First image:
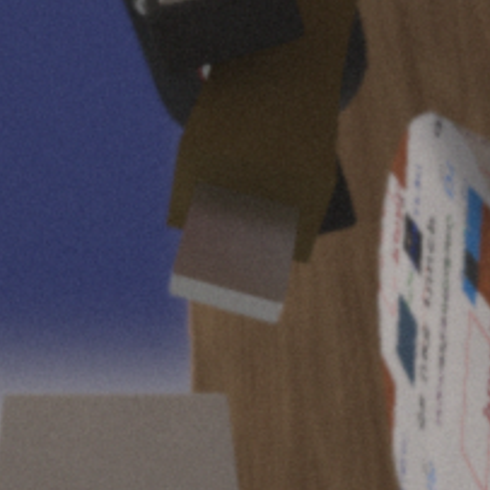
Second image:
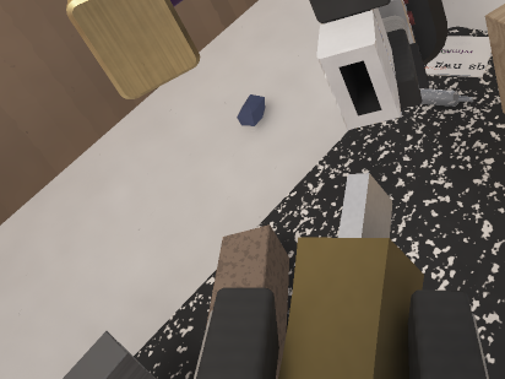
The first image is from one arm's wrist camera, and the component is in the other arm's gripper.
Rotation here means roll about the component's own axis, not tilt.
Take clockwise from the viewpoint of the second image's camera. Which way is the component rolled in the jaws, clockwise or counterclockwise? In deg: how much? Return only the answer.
counterclockwise, 25.0°
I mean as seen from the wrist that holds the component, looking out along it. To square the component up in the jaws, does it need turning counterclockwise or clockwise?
clockwise
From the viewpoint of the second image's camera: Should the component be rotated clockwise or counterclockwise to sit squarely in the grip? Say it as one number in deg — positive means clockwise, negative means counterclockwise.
25.0
